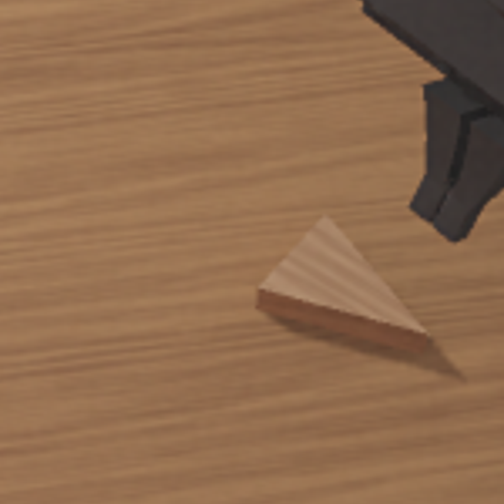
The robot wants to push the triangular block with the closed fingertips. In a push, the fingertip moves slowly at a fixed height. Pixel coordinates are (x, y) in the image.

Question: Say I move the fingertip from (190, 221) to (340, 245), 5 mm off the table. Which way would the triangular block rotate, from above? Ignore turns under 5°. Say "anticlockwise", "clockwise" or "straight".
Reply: clockwise
